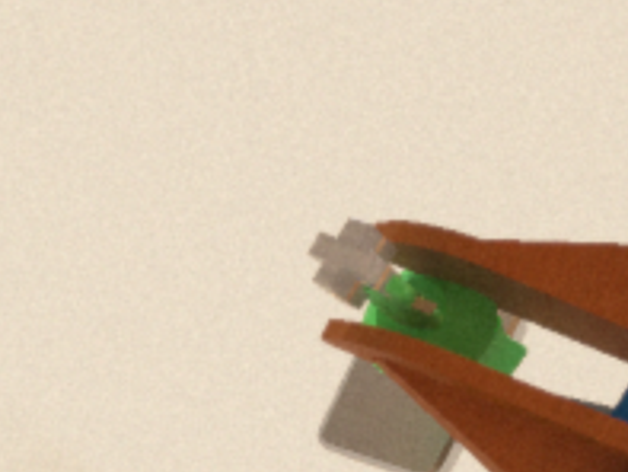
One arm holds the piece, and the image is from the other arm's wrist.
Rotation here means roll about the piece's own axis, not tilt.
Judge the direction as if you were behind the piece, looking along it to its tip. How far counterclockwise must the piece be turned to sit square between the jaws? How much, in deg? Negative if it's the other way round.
-6.8
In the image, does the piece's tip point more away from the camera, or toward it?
toward
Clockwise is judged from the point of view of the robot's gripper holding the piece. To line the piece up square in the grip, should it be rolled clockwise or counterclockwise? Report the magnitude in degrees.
clockwise, 6.8 deg
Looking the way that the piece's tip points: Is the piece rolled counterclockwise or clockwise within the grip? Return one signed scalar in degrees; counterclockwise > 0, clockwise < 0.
6.8
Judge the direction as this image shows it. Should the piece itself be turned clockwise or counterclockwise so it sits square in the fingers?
counterclockwise
